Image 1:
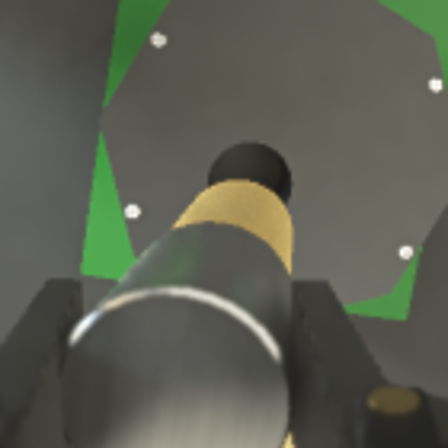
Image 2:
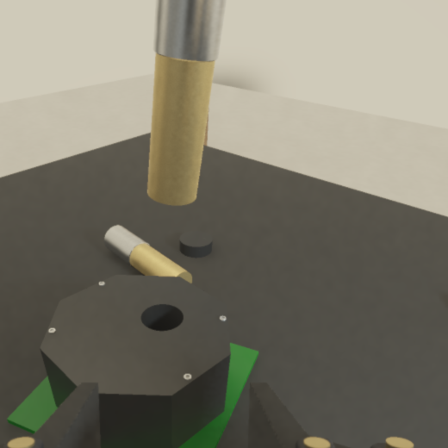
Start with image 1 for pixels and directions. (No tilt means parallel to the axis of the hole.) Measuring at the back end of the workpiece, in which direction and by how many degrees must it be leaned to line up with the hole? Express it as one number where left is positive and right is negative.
-6°
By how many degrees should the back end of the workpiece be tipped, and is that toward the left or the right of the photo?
6°, toward the right.
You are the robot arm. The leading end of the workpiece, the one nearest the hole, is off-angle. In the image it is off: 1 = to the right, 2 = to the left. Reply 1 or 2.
1
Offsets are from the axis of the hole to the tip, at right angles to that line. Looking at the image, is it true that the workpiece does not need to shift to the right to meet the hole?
No
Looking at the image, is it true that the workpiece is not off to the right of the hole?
Yes
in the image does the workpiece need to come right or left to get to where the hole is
right
